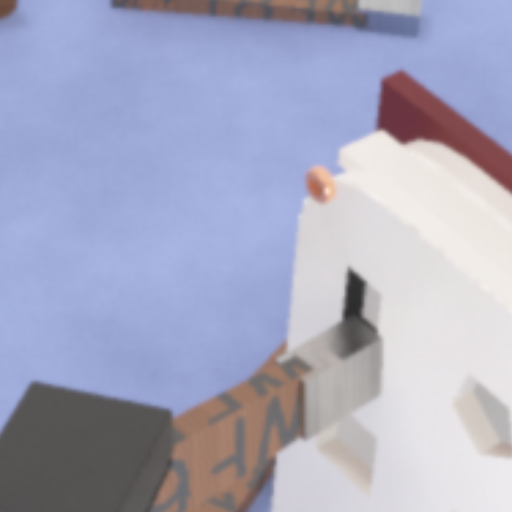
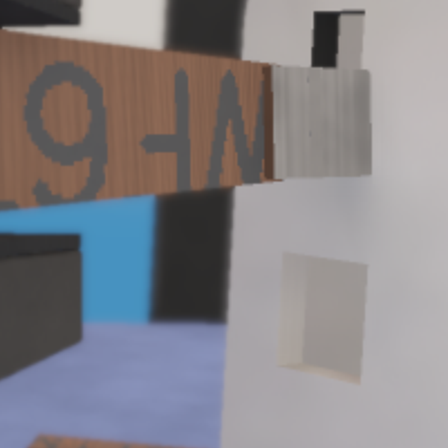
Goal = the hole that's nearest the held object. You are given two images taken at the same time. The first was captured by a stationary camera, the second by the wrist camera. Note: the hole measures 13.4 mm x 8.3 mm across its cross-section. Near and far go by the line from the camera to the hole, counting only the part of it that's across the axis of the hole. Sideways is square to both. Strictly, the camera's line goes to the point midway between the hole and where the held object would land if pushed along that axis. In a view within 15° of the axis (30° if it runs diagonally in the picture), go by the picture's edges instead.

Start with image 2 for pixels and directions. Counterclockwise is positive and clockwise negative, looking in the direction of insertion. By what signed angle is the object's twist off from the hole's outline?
+4°
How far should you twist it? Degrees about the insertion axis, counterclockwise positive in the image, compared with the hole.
-4
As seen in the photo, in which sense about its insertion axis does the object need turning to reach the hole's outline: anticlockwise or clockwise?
clockwise
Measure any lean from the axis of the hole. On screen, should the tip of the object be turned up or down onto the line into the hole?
down
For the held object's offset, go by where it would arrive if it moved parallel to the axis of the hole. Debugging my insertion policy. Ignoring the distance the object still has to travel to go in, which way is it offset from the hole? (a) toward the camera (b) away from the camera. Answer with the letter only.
a
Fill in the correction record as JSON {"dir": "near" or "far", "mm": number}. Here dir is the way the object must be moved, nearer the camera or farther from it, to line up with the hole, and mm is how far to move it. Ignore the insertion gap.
{"dir": "far", "mm": 3.4}
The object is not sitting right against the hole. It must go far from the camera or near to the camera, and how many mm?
Far from the camera, by 3.4 mm.
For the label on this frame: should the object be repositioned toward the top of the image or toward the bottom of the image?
Top
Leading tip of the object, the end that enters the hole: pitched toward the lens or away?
Away
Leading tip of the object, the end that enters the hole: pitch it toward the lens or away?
Toward the lens
